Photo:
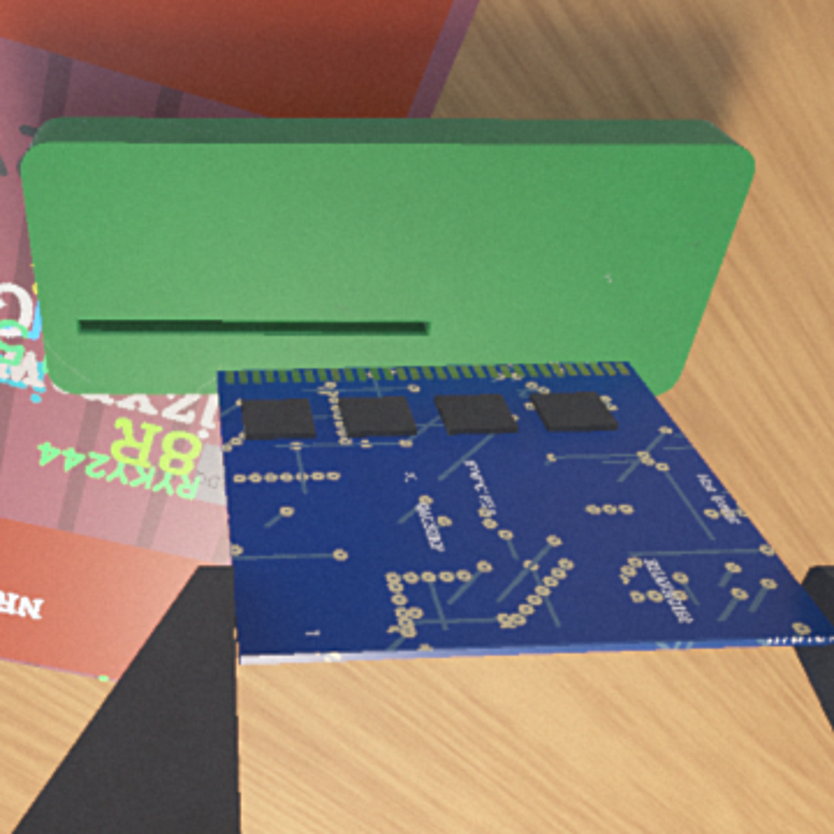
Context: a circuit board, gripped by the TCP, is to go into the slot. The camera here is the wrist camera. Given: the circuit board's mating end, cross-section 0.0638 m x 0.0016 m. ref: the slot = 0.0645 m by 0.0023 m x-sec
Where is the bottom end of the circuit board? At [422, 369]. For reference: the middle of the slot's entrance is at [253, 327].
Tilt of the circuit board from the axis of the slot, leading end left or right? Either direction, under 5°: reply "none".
none
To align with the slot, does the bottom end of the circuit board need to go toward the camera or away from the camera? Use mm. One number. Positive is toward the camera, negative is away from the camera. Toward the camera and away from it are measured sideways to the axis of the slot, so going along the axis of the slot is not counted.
-2.8
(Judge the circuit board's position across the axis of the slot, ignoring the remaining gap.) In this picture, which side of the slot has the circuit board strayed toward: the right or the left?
It has strayed toward the right.
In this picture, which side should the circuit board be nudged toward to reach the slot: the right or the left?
It should be nudged toward the left.
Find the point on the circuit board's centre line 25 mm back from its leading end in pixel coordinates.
[464, 468]
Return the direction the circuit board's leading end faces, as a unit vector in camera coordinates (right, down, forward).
[-0.04, -0.61, 0.79]
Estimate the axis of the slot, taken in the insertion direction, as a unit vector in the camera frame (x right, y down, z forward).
[0.01, -0.61, 0.79]
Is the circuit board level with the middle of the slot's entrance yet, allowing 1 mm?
no
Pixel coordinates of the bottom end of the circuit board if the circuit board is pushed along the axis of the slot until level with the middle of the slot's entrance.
[396, 285]
